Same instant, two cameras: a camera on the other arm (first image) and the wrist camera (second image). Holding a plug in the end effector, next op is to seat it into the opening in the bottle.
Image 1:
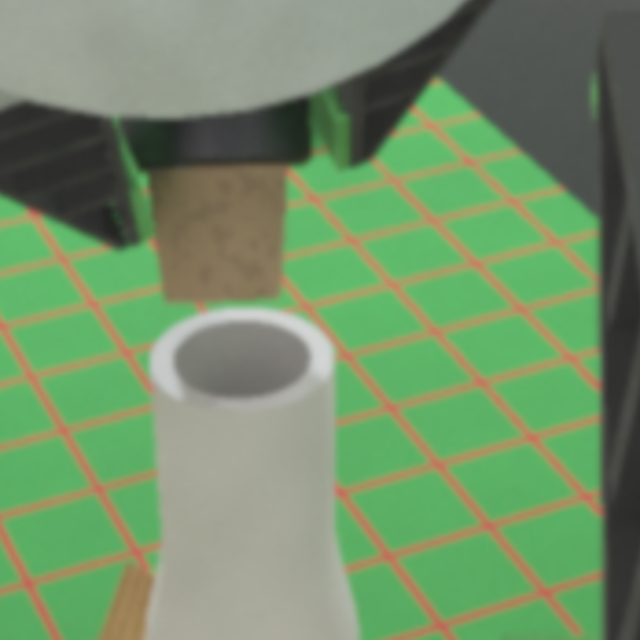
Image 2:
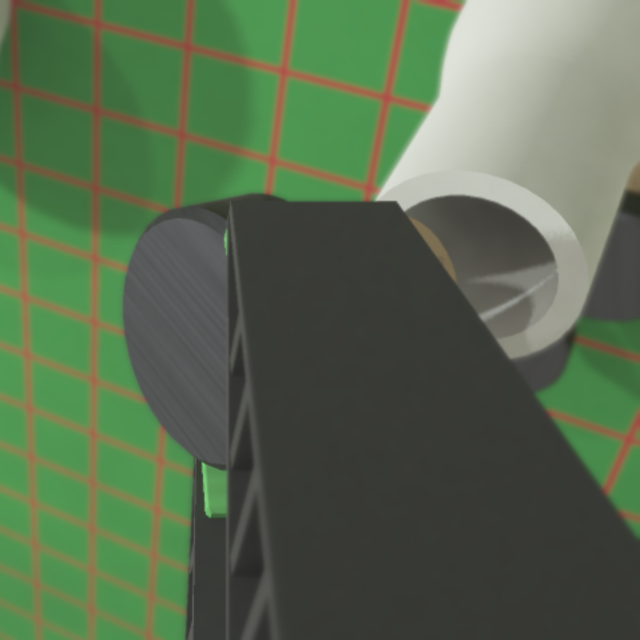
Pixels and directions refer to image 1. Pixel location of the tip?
(222, 300)

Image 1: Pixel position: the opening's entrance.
(241, 358)

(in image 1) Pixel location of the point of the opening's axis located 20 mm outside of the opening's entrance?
(237, 232)

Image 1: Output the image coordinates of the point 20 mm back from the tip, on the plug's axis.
(216, 153)

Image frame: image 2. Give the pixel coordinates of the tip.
(399, 286)

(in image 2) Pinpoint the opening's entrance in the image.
(467, 269)

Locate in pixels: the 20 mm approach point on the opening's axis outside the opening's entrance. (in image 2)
(413, 380)

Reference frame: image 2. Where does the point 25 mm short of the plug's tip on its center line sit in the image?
(222, 334)

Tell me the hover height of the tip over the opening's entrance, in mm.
6 mm

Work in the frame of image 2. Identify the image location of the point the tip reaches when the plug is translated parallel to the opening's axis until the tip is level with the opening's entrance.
(415, 256)

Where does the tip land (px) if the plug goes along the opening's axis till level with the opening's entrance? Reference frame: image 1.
(224, 337)

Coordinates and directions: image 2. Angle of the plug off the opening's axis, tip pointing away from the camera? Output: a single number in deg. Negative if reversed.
6

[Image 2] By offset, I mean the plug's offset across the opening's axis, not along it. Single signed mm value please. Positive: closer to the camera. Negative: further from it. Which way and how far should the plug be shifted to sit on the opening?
1

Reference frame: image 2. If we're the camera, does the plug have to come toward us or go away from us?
toward us

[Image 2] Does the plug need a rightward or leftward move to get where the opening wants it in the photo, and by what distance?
Rightward, 6 mm

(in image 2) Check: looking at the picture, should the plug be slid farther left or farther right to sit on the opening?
Farther right

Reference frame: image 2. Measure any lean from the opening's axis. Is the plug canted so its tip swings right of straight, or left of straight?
Right

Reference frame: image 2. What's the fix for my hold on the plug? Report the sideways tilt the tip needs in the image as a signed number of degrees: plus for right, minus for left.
-30°

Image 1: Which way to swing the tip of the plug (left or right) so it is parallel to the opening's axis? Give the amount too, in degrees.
0 degrees
